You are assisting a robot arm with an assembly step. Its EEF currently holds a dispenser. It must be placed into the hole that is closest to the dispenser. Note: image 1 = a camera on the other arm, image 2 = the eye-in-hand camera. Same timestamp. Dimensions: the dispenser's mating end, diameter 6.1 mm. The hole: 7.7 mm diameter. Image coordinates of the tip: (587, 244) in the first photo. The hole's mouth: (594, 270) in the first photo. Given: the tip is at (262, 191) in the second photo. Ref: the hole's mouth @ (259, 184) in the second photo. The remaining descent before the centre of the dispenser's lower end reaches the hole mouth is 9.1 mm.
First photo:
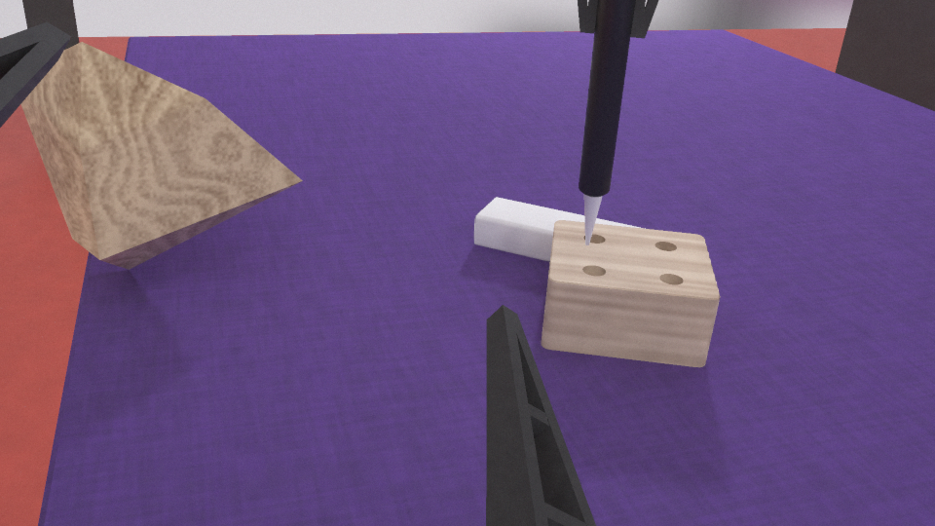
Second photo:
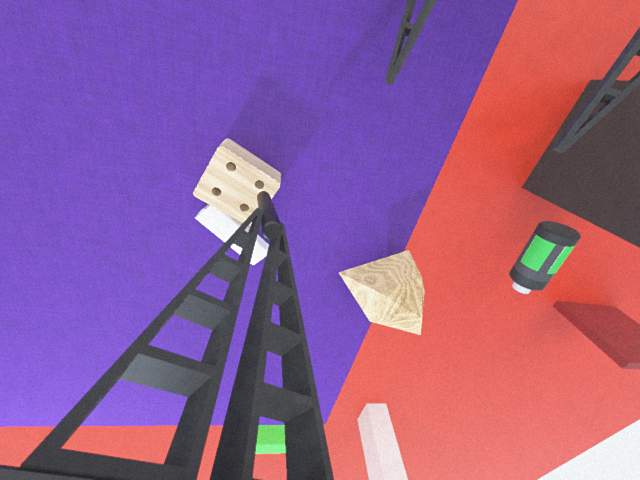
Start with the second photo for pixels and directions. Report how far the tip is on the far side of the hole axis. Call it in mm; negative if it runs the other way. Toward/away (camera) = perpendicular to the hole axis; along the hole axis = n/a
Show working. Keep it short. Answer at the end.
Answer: The second photo: tip at (262, 191), hole at (259, 184)
The first photo: tip at (587, 244), hole at (594, 270)
Let g be the gap along the axis, d the offset away from the second photo's camera, and s the offset to the right in the second photo
s ≈ 3.2 mm
In the second photo it looks 4.4 mm out along the axis: 0.37 g + 0.93 d - 0.02 s = 4.4
In the first photo it looks 8.1 mm out along the axis: 0.89 g + 0.42 d - 0.16 s = 8.1
Solving: g = 9.1 mm, d = 1.2 mm
So: +1.2

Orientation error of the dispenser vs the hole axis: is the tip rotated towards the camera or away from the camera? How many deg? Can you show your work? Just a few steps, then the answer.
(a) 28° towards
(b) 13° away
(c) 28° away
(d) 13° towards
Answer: Tip at (262, 191)
50 mm back along its center line: (266, 207)
If it were straight, that would be at (254, 221)
The difference has a component of 15.7 px towards the camera
At about 1.42 px/mm, that's 15.7 / 1.42 = 11.1 mm
Its tail end leans asin(11.1 / 50) = 13° that way, so its tip points away from the camera
So: b

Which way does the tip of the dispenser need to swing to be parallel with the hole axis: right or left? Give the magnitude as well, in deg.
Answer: 5° right
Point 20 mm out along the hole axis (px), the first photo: (602, 214)
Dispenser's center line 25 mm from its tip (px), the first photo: (594, 180)
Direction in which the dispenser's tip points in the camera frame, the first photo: [0.00, 0.76, 0.65]
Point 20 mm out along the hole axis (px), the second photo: (256, 194)
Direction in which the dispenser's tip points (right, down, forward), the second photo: [-0.25, -0.36, 0.90]
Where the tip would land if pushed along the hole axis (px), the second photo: (263, 187)
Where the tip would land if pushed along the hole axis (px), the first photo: (584, 269)
